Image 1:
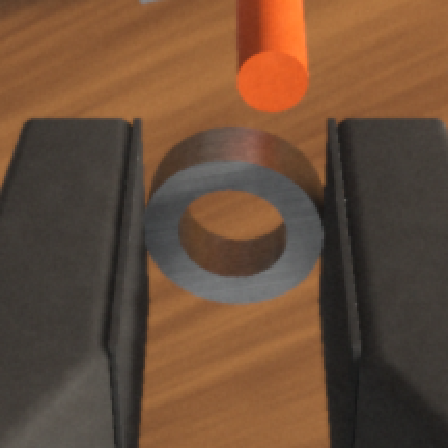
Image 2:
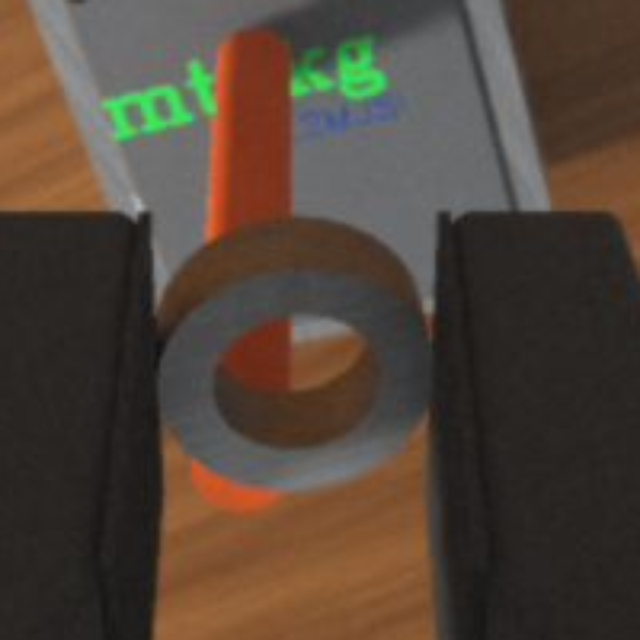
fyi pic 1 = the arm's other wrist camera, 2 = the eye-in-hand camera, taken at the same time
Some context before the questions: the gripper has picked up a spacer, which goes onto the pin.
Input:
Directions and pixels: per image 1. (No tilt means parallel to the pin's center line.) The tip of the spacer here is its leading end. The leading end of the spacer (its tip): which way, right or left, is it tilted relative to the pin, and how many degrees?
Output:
Right, 5°

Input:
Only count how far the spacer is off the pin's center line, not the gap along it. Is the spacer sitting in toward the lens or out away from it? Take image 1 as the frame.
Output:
out

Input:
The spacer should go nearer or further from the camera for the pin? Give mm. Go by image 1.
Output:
Nearer, 11.7 mm.

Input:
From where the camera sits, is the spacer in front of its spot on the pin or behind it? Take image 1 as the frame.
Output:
behind

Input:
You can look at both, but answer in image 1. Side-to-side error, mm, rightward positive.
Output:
-3.3 mm
